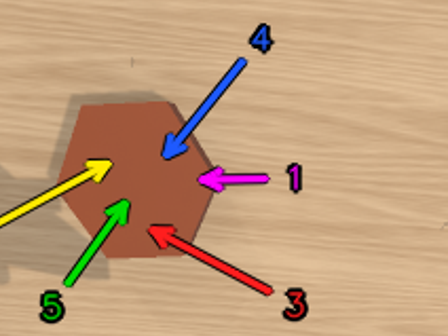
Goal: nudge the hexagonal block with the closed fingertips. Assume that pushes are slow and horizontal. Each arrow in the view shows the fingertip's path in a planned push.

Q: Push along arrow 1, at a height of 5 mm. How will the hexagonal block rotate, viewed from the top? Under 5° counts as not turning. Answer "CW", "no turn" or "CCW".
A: no turn
